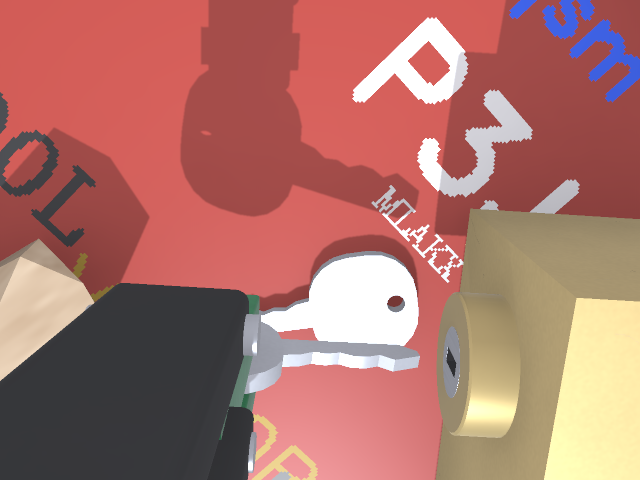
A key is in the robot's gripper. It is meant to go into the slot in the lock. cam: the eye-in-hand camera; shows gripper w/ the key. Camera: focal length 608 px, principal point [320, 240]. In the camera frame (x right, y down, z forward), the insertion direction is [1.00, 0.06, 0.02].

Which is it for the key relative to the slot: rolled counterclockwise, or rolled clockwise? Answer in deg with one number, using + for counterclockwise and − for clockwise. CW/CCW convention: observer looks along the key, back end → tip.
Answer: -2

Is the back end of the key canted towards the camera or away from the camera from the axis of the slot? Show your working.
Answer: If it were straight, the key would be seen about 80° from end-on
It's seen about 69° from end-on
Its back end leans 80 - 69 = 11° towards the camera, so its tip points away from the camera
Final answer: towards

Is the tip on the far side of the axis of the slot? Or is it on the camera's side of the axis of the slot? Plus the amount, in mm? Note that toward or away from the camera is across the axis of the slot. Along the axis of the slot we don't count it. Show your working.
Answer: Tip at [417, 359], slot at [451, 361]
Gap along the axis ≈ 4.6 mm
Pushed straight in, it lands at [441, 360]
Its miss has a component of 10.3 px away from the camera
Scale that way ≈ 1.25 px/mm
Offset = 10.3 / 1.25 = 8.2 mm
Final answer: far side, 8.2 mm

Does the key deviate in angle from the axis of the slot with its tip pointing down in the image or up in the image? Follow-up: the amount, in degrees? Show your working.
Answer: Tip at [417, 359]
20 mm back along its center line: [315, 354]
If it were straight, that would be at [313, 353]
The difference has a component of 1.2 px down in the image
At about 5.39 px/mm, that's 1.2 / 5.39 = 0.2 mm
Its back end leans asin(0.2 / 20) = 1° that way, so its tip points up in the image
Final answer: up, 1°
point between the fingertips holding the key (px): [226, 343]
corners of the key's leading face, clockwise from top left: [416, 351], [420, 355], [417, 367], [414, 362]
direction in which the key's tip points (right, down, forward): [0.98, 0.08, 0.19]
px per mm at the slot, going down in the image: 5.7
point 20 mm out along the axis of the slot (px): [339, 355]
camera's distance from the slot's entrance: 11.3 cm
